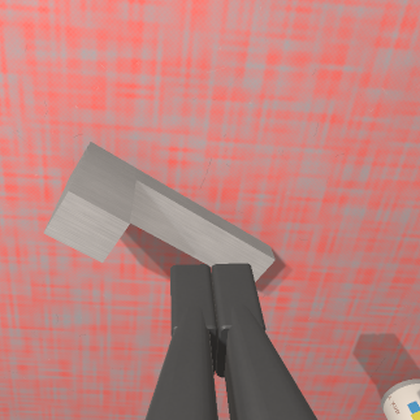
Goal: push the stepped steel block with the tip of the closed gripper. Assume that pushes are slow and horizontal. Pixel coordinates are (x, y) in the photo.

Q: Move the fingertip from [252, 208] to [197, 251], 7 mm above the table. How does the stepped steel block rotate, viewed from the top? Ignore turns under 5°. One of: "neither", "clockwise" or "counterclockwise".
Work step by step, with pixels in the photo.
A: In the photo, it goes mostly left.
The center of mass is at [143, 213]. Projected to the push's height, it's at [144, 200].
The push's line passes below the center of mass.
Pushing left, below the center of mass, turns it clockwise.
Answer: clockwise
